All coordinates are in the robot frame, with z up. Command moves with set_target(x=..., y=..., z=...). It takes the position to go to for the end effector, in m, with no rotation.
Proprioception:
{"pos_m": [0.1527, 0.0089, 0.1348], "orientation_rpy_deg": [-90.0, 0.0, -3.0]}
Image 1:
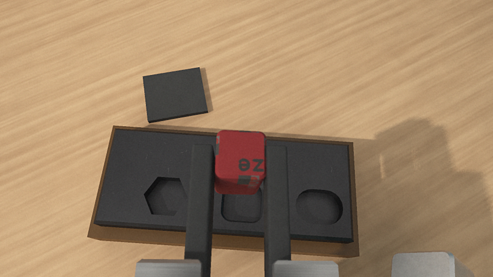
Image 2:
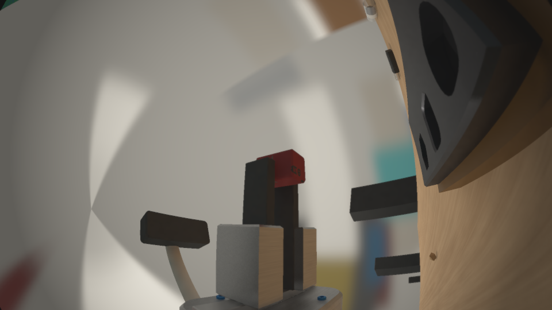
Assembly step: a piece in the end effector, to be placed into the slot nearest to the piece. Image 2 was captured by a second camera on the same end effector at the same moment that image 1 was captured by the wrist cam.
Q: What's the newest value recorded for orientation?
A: [-90.0, 0.0, -3.0]
